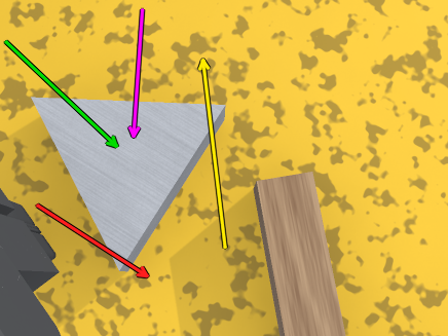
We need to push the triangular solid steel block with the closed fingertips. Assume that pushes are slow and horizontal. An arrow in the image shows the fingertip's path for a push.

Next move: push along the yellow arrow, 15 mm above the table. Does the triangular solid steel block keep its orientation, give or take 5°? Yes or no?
No
